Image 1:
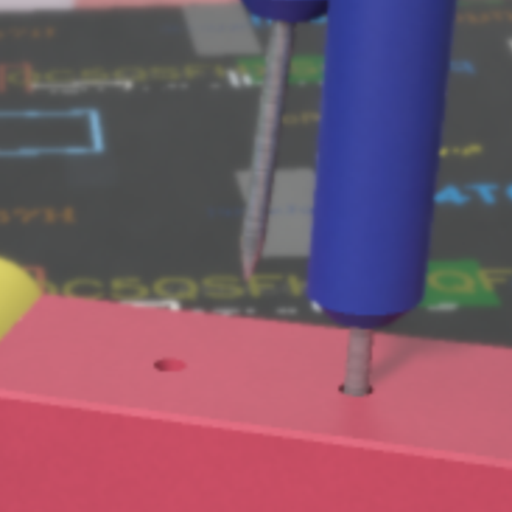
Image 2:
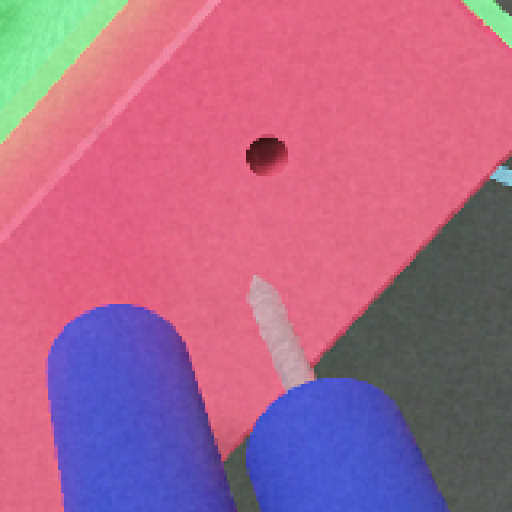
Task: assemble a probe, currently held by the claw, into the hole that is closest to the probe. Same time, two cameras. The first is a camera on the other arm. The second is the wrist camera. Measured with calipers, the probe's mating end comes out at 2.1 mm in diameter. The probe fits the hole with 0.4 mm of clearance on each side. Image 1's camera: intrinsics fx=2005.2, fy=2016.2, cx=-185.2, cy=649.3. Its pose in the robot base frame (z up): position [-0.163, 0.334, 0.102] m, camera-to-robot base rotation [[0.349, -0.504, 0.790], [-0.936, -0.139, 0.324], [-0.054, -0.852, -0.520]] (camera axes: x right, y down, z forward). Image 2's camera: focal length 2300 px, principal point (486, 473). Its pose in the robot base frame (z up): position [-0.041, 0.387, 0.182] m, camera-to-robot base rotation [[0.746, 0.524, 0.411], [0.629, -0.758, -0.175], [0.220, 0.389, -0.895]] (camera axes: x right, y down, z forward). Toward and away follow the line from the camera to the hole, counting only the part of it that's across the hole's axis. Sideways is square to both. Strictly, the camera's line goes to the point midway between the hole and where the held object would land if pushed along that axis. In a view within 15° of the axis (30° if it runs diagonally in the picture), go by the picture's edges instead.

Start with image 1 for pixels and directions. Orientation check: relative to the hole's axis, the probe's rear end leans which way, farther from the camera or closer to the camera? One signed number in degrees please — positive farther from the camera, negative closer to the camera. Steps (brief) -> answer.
If it were straight, the probe would be seen about 69° from end-on
It's seen about 74° from end-on
Its rear end leans 74 - 69 = 5° farther from the camera, so its tip points closer to the camera
=> 5
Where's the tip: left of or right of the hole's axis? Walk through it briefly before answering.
Tip at (247, 280), hole at (169, 365)
Gap along the axis ≈ 7.6 mm
Pushed straight in, it lands at (242, 361)
Its miss has a component of 72.2 px right
Scale that way ≈ 11.48 px/mm
Offset = 72.2 / 11.48 = 6.3 mm
=> Right
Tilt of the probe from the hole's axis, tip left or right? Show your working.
Tip at (247, 280)
20 mm back along its center line: (281, 41)
If it were straight, that would be at (261, 46)
The difference has a component of 19.8 px right
At about 12.51 px/mm, that's 19.8 / 12.51 = 1.6 mm
Its rear end leans asin(1.6 / 20) = 5° that way, so its tip points left
=> Left
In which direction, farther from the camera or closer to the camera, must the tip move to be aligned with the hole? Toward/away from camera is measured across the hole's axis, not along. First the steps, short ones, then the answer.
Image 1: tip at (247, 280), hole at (169, 365)
Image 2: tip at (254, 277), hole at (267, 156)
Let g be the gap along the axis, d the offset away from image 1's camera, and s the offset to the right in image 1
s ≈ 6.3 mm
In image 1 it looks 7.4 mm out along the axis: 0.92 g + 0.4 d - 0.01 s = 7.4
In image 2 it looks 6.7 mm out along the axis: 0.29 g + 0.77 d + 0.56 s = 6.7
Solving: g = 7.6 mm, d = 1.3 mm
=> Closer
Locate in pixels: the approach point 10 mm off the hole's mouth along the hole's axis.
(174, 257)
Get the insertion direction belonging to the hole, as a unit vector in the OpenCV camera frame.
[0.05, 0.85, 0.52]
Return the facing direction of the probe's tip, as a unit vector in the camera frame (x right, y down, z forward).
[-0.04, 0.89, 0.45]
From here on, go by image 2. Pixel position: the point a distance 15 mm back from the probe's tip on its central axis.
(298, 379)
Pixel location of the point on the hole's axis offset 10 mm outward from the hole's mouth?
(288, 197)
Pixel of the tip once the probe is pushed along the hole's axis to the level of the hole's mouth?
(240, 243)
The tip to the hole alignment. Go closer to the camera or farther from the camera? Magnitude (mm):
4.9 mm closer
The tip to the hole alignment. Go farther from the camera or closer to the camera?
Closer
